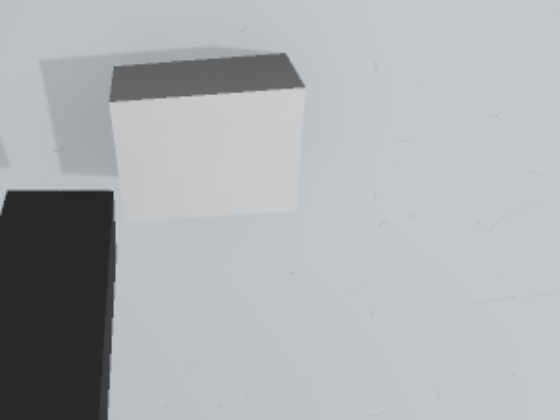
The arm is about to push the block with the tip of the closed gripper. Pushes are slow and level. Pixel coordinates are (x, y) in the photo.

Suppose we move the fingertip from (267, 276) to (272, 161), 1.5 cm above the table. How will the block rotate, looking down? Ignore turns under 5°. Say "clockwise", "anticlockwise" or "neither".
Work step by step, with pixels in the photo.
In the photo, it goes mostly up.
The center of mass is at (204, 138). Projected to the push's height, it's at (205, 146).
The push's line passes right of the center of mass.
Pushing up, right of the center of mass, turns it counterclockwise.
Answer: anticlockwise
